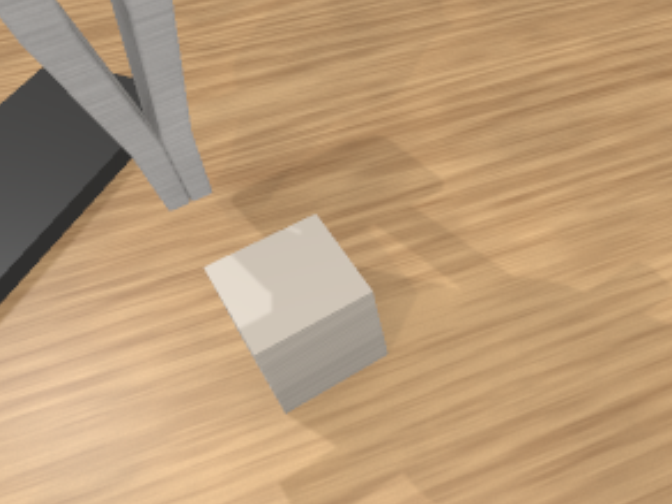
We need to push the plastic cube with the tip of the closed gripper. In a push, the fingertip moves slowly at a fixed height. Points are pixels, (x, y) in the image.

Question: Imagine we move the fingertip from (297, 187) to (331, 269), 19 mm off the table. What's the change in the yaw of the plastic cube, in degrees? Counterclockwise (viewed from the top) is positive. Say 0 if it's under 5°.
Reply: -20
